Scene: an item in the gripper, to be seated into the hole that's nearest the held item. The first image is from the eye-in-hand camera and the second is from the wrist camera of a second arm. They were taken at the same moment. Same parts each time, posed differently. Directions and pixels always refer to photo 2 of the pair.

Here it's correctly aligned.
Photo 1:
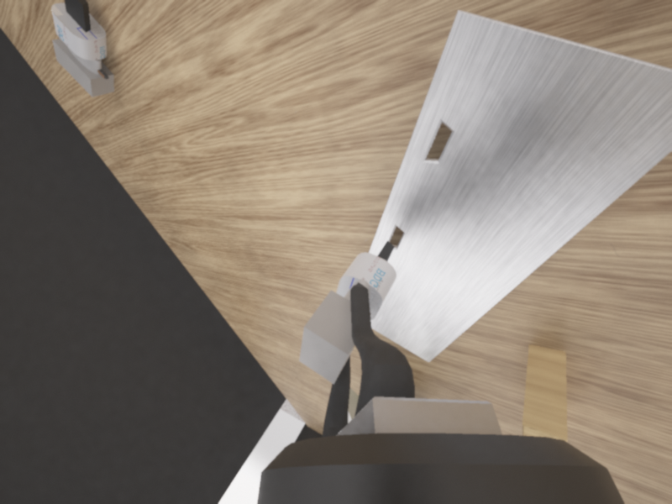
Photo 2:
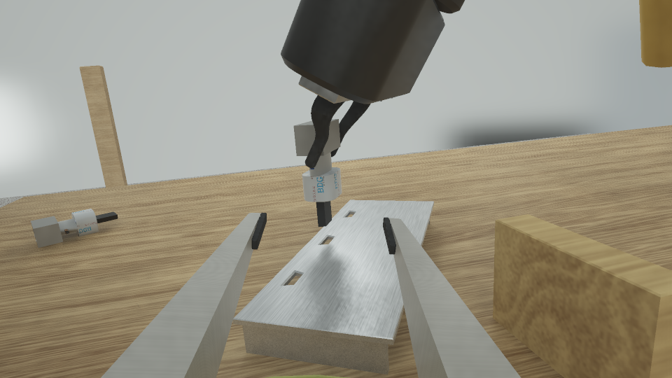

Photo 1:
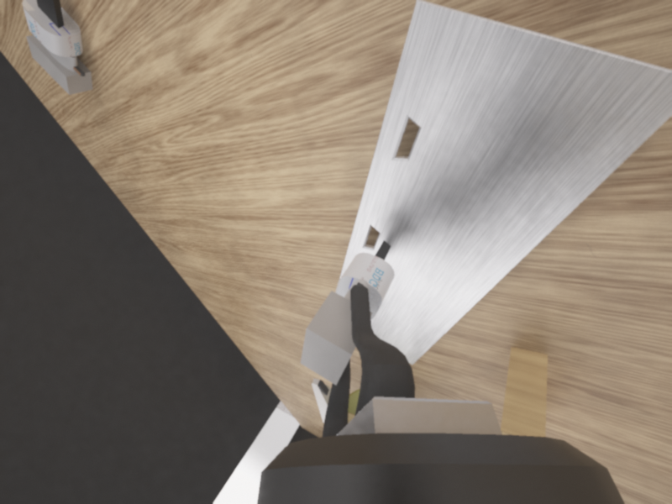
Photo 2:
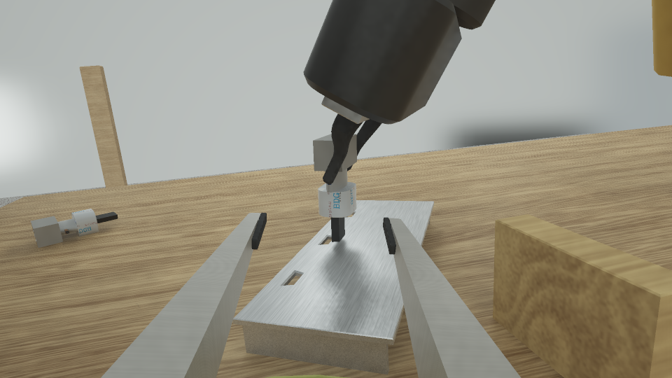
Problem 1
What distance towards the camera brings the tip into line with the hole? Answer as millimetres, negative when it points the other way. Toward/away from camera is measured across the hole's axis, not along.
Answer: -4.8
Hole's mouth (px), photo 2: (327, 239)
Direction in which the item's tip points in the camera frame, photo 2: [0.03, 0.97, 0.24]
